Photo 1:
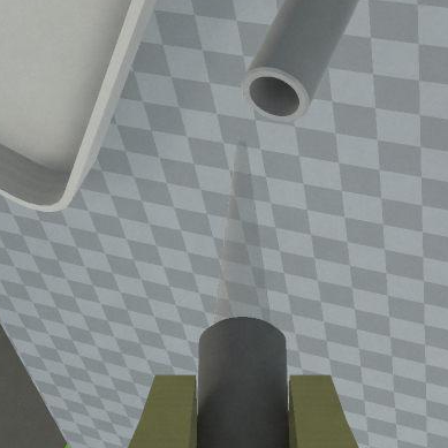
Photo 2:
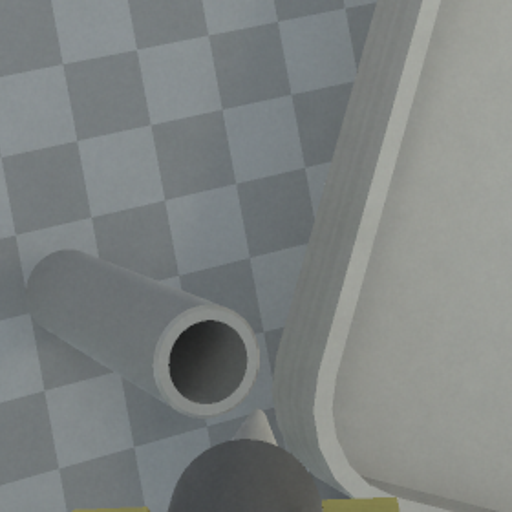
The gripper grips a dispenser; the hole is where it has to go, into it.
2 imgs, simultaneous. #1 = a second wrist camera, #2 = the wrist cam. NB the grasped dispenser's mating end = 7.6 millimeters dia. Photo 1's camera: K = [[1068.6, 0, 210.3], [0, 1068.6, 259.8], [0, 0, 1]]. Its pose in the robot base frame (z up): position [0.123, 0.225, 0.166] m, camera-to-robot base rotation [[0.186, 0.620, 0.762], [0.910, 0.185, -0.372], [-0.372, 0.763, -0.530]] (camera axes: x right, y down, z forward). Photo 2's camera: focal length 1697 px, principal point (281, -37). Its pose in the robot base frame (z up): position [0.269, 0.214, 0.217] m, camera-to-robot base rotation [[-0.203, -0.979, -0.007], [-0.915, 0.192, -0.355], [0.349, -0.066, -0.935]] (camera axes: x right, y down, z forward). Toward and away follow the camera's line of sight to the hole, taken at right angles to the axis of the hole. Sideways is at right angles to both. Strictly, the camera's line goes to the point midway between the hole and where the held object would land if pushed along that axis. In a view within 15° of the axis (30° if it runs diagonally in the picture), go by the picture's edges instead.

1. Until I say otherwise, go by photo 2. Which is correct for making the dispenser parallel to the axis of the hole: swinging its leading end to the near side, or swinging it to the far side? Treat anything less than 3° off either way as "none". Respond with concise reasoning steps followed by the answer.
Leading end at (257, 417)
20 mm back along its center line: (250, 472)
If it were straight, that would be at (343, 464)
The difference has a component of 72.4 px to the near side
At about 11.81 px/mm, that's 72.4 / 11.81 = 6.1 mm
Its rear end leans asin(6.1 / 20) = 18° that way, so its leading end points to the far side
Answer: Near side

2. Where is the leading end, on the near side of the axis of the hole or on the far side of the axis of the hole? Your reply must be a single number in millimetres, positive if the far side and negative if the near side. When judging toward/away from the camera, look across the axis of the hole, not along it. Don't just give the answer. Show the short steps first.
Photo 2: leading end at (257, 417), hole at (208, 362)
Photo 1: leading end at (241, 144), hole at (274, 96)
Let g be the gap along the axis, d the offset away from photo 2's camera, and s the offset downward in photo 2
s ≈ 2.4 mm
In photo 2 it looks 6.1 mm out along the axis: 0.34 g + 0.94 d - 0.02 s = 6.1
In photo 1 it looks 8.0 mm out along the axis: 0.75 g - 0.16 d - 0.64 s = 8.0
Solving: g = 13.1 mm, d = 1.8 mm
Answer: 1.8
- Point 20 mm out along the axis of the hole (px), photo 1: (225, 194)
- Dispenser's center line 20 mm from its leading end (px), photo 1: (242, 259)
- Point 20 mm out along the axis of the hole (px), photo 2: (280, 398)
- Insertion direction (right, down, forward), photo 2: [-0.35, 0.07, 0.93]
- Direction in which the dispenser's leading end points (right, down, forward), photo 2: [0.01, 0.05, 1.00]
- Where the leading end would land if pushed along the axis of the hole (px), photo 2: (212, 392)
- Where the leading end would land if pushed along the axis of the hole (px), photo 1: (273, 82)
